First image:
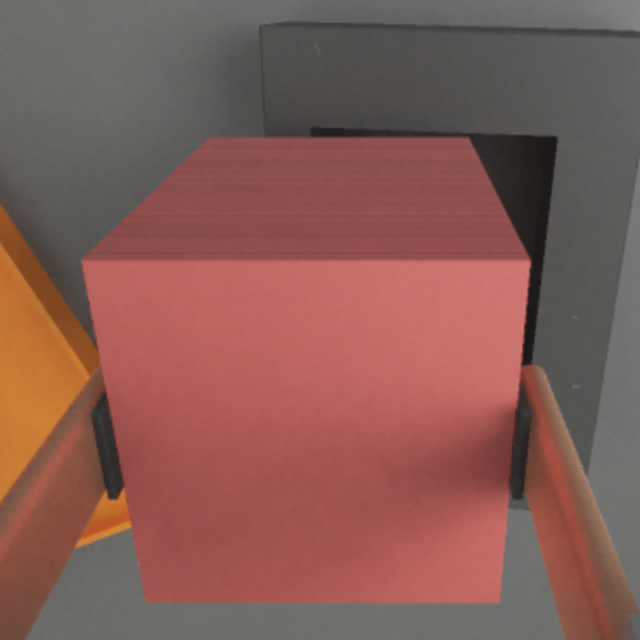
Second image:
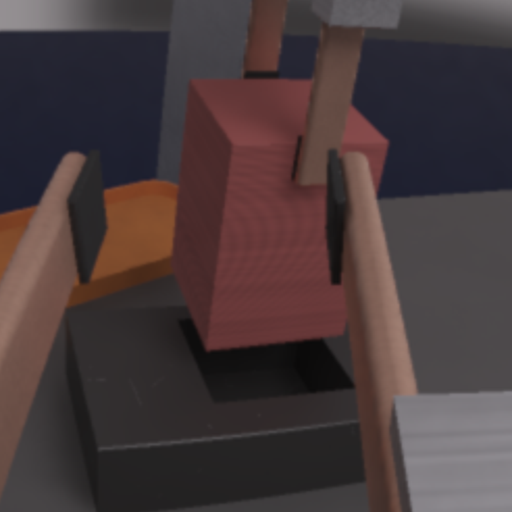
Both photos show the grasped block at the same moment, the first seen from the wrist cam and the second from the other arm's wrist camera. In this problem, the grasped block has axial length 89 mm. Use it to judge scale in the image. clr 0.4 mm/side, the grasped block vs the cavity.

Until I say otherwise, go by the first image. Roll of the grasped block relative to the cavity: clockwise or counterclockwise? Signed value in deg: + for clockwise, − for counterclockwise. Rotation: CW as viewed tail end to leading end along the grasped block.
-1
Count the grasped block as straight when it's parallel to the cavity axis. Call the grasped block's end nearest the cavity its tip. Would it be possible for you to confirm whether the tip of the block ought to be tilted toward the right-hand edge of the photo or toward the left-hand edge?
It ought to be tilted toward the right-hand edge.
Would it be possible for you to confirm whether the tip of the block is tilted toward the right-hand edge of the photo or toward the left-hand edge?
It is tilted toward the left-hand edge.
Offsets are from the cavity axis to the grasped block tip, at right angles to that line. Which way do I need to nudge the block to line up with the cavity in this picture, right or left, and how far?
Right, 19.4 mm
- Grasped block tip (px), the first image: (342, 263)
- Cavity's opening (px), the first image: (427, 253)
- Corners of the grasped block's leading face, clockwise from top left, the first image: (208, 137), (468, 137), (457, 372), (232, 372)
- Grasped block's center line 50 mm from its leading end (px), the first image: (330, 346)
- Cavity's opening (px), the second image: (263, 353)
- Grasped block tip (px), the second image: (253, 299)
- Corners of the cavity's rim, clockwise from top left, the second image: (176, 319), (303, 311), (357, 388), (213, 403)
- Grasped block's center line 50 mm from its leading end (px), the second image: (269, 198)
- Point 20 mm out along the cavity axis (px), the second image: (269, 312)
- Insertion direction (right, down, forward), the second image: [-0.13, 0.91, 0.39]
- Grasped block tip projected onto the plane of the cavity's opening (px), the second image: (249, 327)
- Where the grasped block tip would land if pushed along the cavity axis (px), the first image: (349, 247)
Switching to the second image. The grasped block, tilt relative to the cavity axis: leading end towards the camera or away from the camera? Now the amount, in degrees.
Away, 6°
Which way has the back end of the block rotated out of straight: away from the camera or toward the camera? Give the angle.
Toward the camera, 6°
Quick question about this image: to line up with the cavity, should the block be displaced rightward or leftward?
It should be displaced rightward.
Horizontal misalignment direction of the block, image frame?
left
